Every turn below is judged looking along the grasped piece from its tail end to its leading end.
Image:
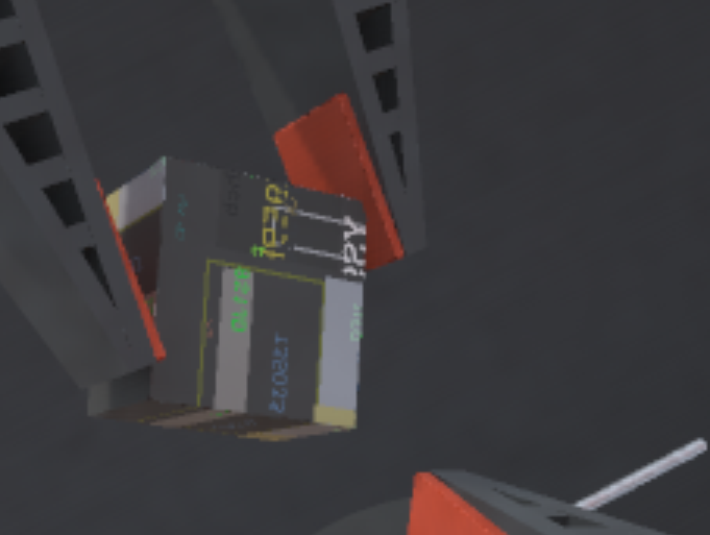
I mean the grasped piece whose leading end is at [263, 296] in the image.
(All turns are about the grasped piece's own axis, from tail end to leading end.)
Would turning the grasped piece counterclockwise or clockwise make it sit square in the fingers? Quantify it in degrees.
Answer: Clockwise, 28°
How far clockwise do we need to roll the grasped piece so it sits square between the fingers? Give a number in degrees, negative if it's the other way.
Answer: 28
